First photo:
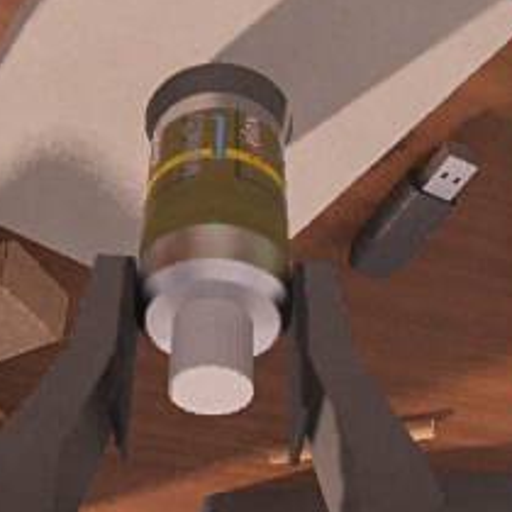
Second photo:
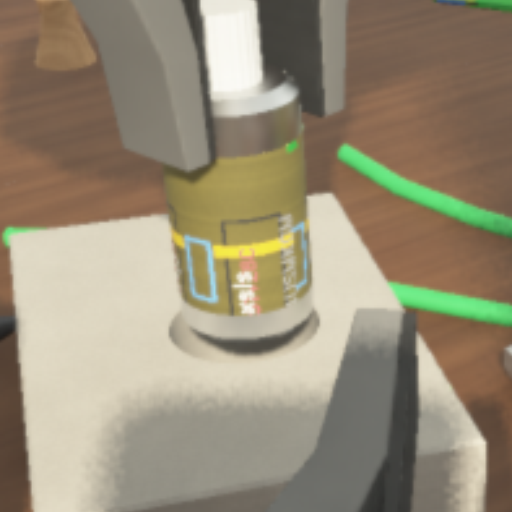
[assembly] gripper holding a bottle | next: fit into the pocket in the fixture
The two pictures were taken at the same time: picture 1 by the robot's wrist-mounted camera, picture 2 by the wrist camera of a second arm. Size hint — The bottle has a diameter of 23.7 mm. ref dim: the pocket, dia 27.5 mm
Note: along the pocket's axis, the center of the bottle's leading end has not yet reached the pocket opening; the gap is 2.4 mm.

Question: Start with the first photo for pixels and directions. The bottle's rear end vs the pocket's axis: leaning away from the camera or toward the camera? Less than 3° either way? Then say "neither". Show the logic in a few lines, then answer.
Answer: If it were straight, the bottle would be seen about 38° from end-on
It's seen about 38° from end-on
Its rear end leans 38 - 38 = 0°
=> neither
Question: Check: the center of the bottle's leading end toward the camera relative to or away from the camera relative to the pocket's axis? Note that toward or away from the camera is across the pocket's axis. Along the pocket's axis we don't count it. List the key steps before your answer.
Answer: The first photo: leading end at [218, 138], pocket at [218, 124]
The second photo: leading end at [249, 315], pocket at [244, 324]
Let g be the gap along the axis, d the offset away from the first photo's camera, and s the offset to the right in the first photo
s ≈ -0.1 mm
In the first photo it looks 2.6 mm out along the axis: 0.6 g + 0.8 d = 2.6
In the second photo it looks 1.6 mm out along the axis: 0.87 g - 0.37 d + 0.33 s = 1.6
Solving: g = 2.5 mm, d = 1.4 mm
=> Away
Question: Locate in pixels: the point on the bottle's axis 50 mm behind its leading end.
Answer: [211, 356]
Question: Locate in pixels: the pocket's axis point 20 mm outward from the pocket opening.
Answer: [216, 196]
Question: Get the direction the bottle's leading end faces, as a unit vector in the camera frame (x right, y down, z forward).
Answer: [0.04, -0.77, 0.64]
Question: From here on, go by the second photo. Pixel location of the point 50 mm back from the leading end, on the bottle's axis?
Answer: [222, 42]
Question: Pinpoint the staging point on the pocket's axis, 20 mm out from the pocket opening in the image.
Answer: [234, 224]
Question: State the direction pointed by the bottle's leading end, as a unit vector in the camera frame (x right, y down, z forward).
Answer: [-0.01, 0.84, 0.55]
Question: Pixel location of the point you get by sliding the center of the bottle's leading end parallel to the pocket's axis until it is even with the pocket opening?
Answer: [250, 327]
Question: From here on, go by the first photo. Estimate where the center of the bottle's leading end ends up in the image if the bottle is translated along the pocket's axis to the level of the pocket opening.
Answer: [218, 130]
